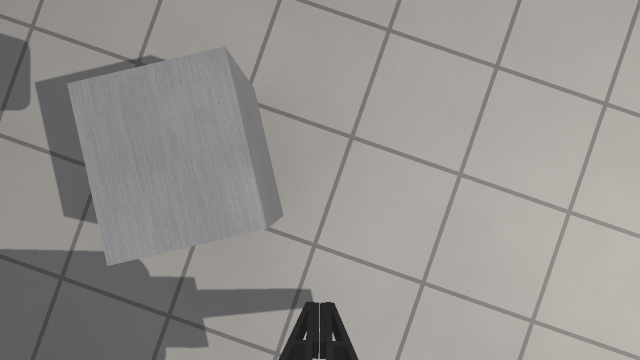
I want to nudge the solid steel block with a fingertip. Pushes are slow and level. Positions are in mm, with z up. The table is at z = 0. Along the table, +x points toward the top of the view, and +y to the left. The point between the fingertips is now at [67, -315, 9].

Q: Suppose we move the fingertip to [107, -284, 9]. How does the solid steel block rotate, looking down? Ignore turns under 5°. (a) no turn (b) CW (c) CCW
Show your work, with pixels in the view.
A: The push goes from [319, 310] to [237, 202].
In the view, it goes mostly up.
The center of mass is at [194, 161]. Projected to the push's height, it's at [206, 163].
The push's line passes through the center of mass.
Pushing up, through the center of mass, slides it with almost no turn.
Answer: a

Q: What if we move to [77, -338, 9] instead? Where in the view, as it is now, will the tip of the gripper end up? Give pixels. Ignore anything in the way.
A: [383, 281]

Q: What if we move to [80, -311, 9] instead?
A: [309, 273]

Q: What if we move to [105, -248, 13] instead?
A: [136, 209]
